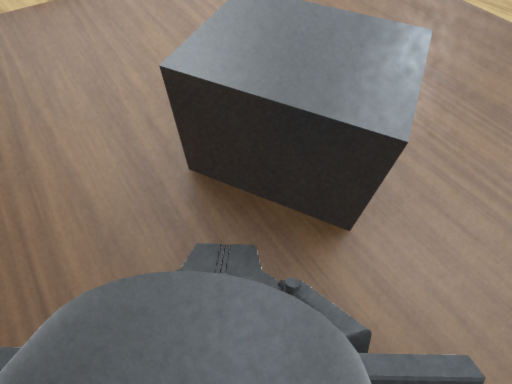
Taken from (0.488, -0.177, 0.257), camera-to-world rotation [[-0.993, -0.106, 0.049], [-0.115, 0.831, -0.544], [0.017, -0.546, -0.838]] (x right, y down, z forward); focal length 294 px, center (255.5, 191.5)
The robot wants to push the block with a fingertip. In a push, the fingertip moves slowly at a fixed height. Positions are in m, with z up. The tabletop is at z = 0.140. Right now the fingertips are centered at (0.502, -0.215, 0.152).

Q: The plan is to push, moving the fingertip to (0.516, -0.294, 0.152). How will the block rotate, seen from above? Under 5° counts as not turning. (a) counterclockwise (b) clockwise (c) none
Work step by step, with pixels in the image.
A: The push goes from (226, 255) to (224, 109).
In the image, it goes mostly up.
The center of mass is at (295, 108). Projected to the push's height, it's at (291, 135).
The push's line passes left of the center of mass.
Pushing up, left of the center of mass, turns it clockwise.
Answer: b

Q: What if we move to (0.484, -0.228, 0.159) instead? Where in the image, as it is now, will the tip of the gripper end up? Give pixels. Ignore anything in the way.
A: (278, 222)
